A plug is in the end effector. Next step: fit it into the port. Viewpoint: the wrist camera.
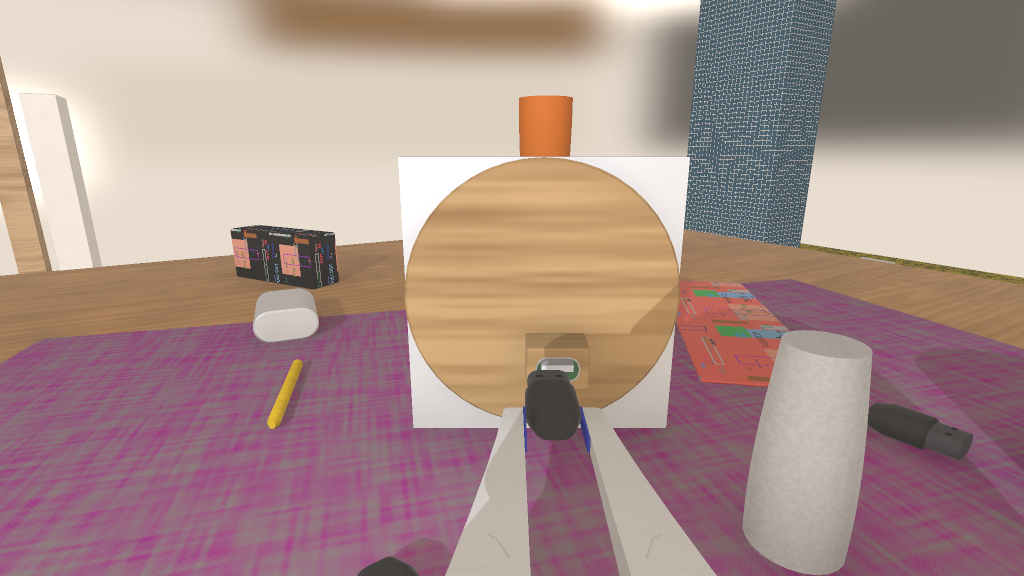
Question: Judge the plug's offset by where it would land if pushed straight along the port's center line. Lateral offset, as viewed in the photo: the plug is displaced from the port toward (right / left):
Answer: Left
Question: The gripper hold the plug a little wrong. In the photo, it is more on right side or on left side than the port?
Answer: Left side
